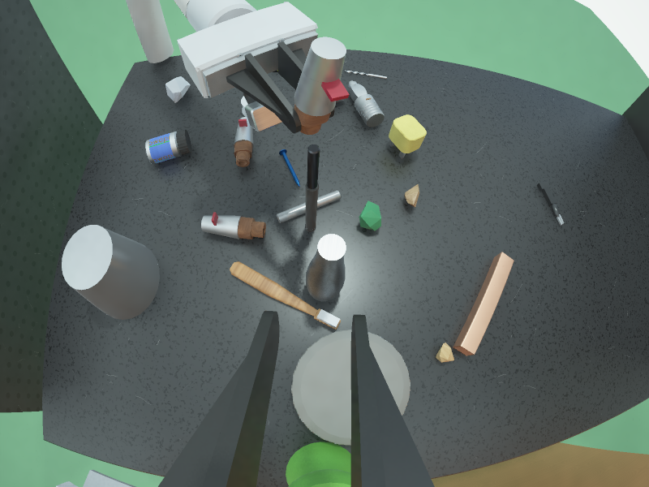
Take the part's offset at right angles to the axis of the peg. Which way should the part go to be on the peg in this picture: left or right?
right
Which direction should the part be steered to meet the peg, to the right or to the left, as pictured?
It should be steered to the right.
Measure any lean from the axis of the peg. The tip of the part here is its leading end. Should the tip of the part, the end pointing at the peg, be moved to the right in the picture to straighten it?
Yes
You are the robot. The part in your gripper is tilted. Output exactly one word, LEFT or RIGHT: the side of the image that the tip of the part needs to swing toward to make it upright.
RIGHT
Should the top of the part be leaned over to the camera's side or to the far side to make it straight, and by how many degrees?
To the far side, 6 degrees.
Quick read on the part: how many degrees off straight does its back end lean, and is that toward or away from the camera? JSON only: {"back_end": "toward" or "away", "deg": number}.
{"back_end": "toward", "deg": 6}
